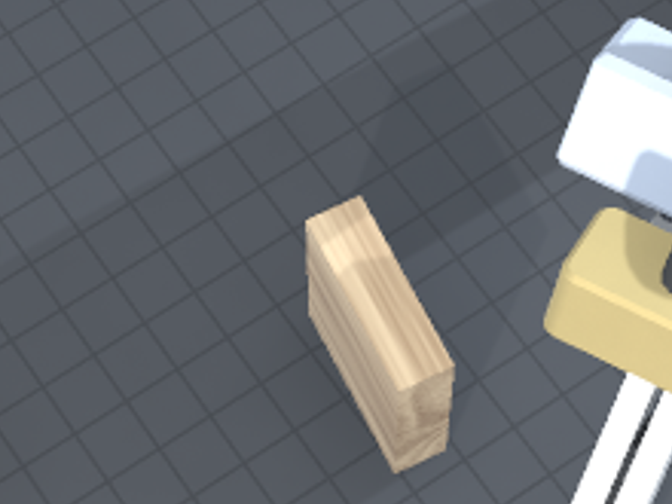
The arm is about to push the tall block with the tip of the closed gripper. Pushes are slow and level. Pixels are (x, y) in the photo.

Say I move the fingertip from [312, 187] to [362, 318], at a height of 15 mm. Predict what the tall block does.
It slides along with almost no turn.
